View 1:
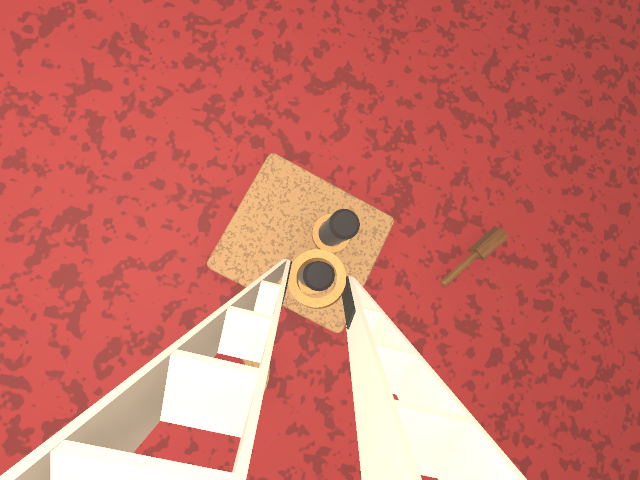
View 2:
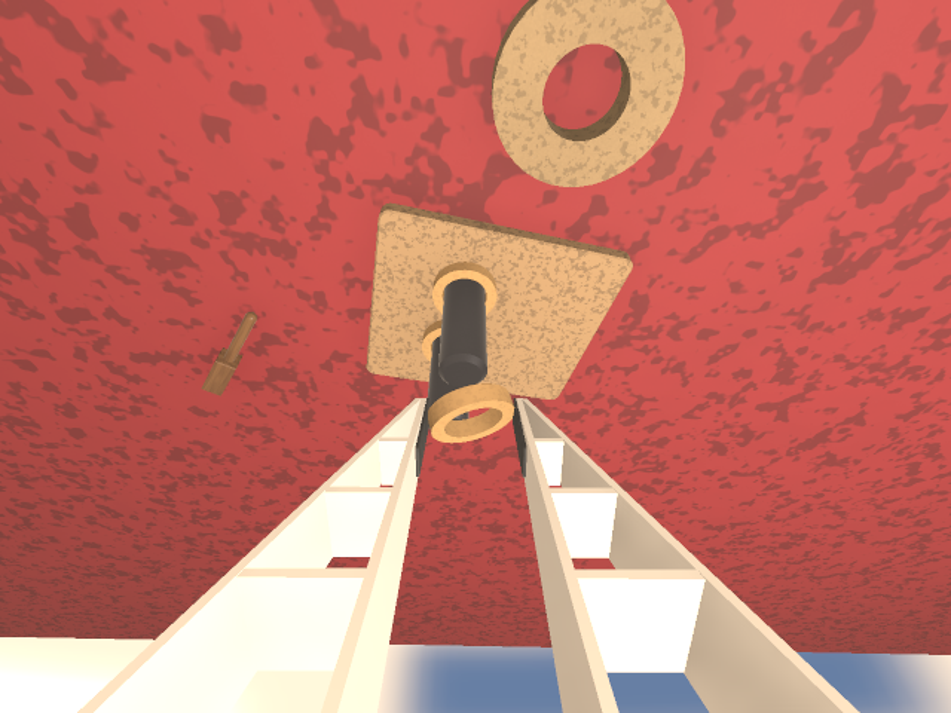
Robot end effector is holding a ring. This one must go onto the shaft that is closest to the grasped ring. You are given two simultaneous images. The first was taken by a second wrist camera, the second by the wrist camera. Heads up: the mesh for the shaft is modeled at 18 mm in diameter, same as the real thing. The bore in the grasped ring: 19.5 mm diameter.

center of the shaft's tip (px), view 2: (462, 375)
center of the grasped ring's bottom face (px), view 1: (317, 280)
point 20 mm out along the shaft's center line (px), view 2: (461, 420)
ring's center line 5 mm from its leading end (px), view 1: (316, 277)
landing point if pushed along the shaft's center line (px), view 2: (469, 369)
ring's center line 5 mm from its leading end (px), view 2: (472, 419)
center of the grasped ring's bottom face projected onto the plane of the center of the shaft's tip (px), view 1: (314, 278)
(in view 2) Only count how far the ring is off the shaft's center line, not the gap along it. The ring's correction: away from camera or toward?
Away from the camera.
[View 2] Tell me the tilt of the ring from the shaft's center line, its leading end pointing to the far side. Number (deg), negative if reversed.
-11
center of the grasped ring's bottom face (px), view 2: (468, 406)
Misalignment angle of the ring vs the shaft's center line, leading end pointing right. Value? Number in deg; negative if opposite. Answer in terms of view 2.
-16
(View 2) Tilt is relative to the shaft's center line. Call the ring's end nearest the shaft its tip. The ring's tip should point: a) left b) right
b
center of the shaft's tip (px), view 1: (319, 275)
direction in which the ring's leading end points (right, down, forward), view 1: [0.10, 0.35, 0.93]
